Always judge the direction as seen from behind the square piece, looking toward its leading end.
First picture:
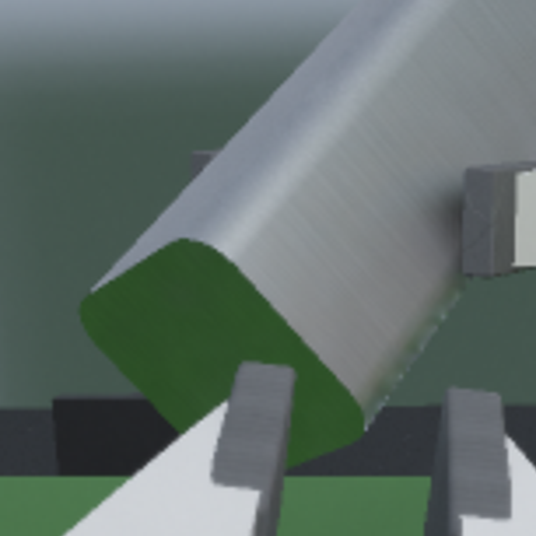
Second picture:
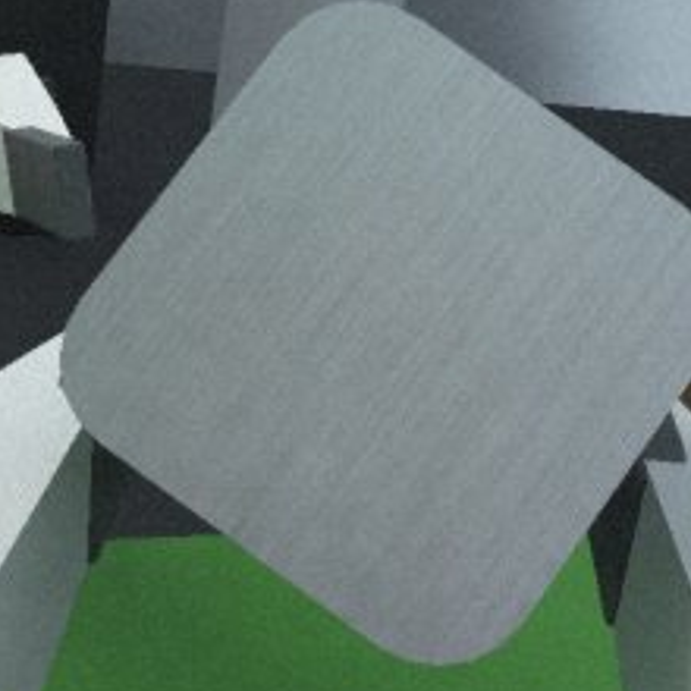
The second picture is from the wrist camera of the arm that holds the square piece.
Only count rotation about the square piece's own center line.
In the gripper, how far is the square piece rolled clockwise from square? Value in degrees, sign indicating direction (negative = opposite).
29
